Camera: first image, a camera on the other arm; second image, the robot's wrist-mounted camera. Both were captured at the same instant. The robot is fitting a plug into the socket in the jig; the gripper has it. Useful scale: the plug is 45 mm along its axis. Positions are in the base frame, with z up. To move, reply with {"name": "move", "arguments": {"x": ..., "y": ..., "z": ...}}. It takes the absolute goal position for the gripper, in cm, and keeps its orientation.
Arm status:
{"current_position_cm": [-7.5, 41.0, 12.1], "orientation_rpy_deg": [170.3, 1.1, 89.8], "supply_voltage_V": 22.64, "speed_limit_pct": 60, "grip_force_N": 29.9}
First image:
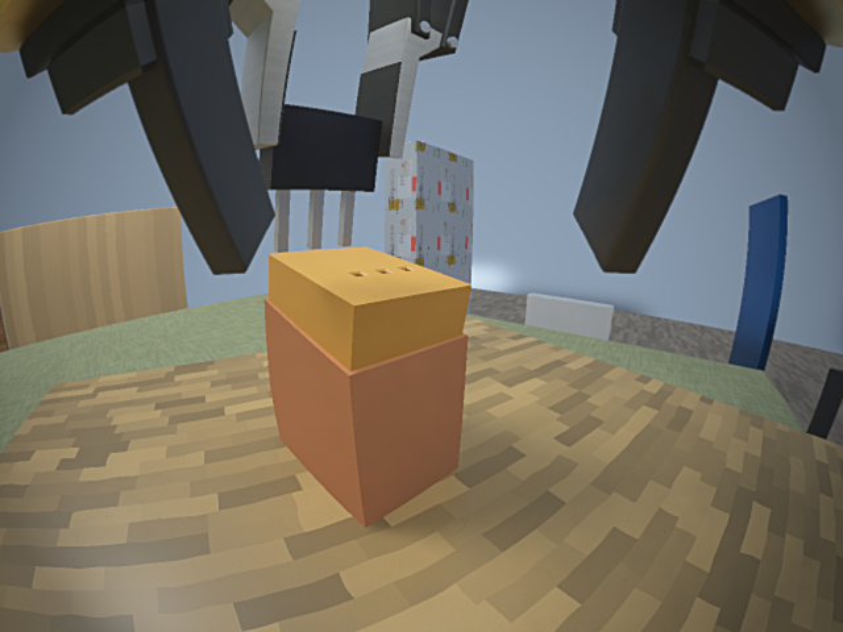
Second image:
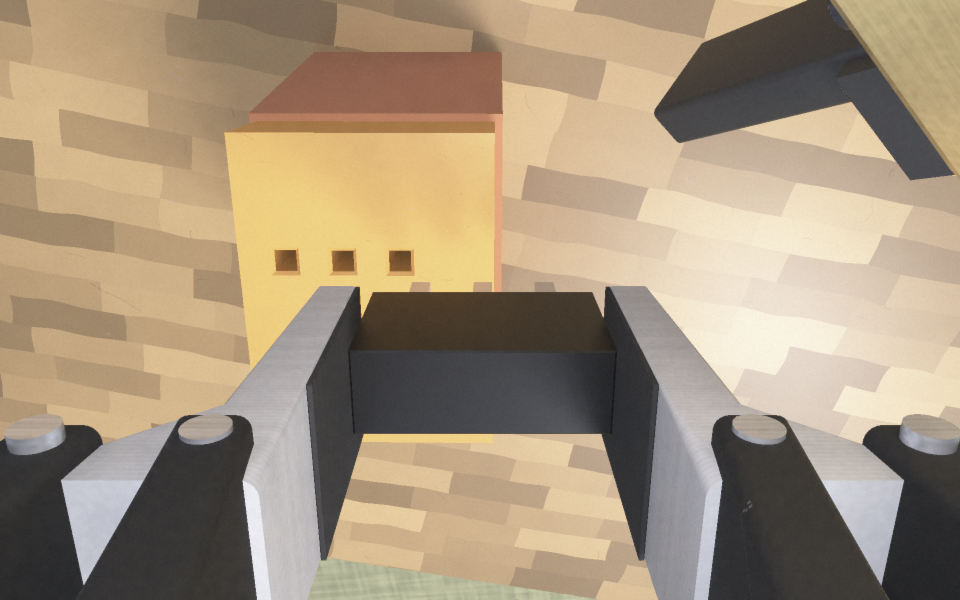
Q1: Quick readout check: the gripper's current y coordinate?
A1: 41.0 cm
